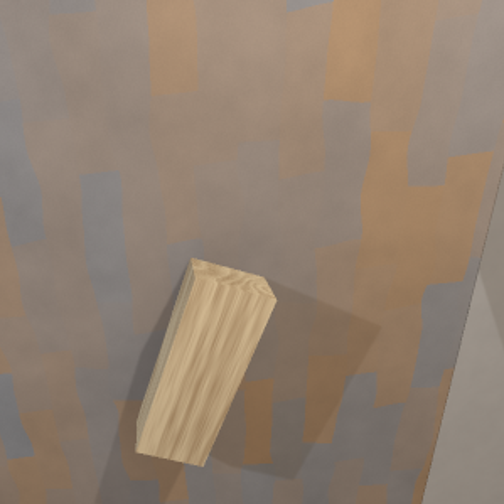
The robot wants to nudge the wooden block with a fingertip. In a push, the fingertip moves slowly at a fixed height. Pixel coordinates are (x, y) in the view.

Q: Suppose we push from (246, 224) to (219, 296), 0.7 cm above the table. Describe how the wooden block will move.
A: It slides along with almost no turn.
